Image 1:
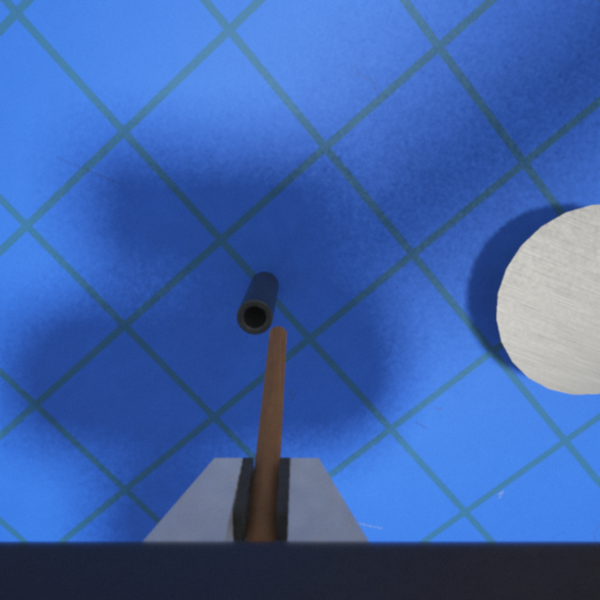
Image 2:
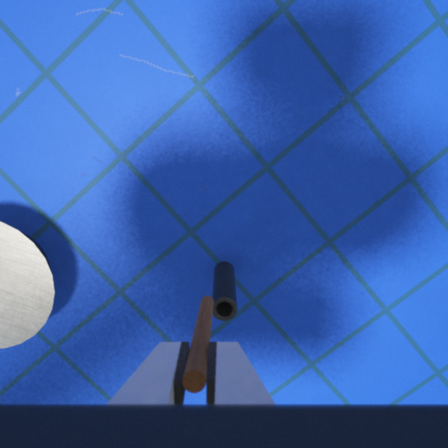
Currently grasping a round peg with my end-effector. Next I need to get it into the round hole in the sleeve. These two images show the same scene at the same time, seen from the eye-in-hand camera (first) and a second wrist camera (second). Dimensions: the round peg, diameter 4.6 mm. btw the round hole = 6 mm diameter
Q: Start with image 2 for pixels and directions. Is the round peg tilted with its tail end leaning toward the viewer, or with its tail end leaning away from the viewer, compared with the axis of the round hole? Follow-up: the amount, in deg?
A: 11.6 deg toward
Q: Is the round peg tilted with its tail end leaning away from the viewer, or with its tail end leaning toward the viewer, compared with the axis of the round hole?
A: Toward
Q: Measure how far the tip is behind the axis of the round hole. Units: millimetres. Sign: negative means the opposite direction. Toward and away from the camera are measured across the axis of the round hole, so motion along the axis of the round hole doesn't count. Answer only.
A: -3.7
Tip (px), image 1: (278, 333)
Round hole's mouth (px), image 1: (254, 317)
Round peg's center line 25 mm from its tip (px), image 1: (273, 389)
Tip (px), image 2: (207, 301)
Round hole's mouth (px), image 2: (224, 309)
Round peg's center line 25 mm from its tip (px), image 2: (204, 321)
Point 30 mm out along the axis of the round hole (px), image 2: (224, 355)
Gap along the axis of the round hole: 1.5 mm
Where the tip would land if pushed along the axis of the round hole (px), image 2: (207, 299)
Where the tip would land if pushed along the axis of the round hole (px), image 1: (278, 332)
